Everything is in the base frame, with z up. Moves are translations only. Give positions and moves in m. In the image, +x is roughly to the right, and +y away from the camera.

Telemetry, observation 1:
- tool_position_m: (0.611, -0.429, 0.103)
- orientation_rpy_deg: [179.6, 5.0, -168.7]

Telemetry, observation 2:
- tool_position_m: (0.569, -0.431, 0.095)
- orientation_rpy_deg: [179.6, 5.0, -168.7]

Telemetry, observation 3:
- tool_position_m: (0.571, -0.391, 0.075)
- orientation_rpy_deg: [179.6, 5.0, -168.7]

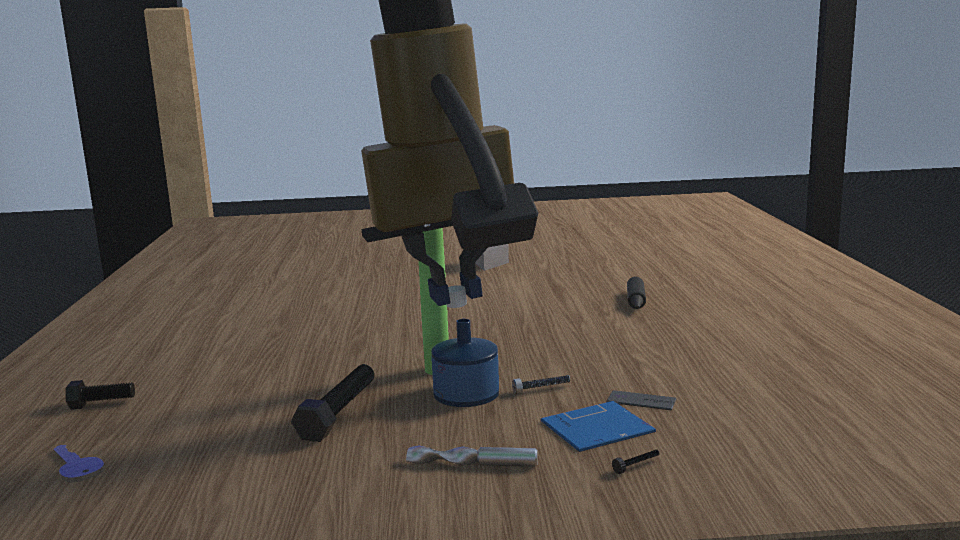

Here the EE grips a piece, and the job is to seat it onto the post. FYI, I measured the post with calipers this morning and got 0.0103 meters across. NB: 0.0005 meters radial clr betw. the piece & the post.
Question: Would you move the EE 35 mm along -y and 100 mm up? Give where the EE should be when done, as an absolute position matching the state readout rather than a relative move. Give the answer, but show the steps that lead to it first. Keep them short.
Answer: Now at (0.571, -0.391, 0.075)
Move by (0.000, -0.035, 0.100)
x: 0.571 + 0.000 = 0.571
y: -0.391 - 0.035 = -0.426
z: 0.075 + 0.100 = 0.175
Answer: (0.571, -0.426, 0.175)
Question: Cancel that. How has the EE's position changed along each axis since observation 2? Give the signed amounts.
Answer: (0.002, 0.040, -0.020)
